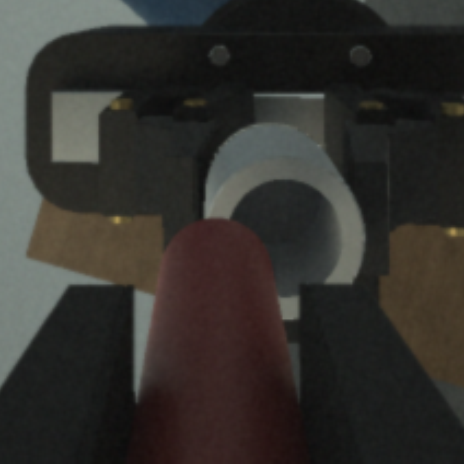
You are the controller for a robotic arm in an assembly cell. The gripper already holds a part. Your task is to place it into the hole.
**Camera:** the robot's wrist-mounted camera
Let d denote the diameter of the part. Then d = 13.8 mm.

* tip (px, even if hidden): (216, 272)
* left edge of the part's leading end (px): (167, 278)
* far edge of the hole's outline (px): (293, 296)
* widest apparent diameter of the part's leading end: 100 px
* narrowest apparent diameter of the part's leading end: 98 px
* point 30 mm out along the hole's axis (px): (312, 340)
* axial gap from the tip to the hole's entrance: 11 mm
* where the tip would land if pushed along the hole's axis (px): (215, 241)
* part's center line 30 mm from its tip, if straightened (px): (217, 407)
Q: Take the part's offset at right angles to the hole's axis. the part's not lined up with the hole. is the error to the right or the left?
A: to the left
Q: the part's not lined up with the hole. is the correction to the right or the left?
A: to the right
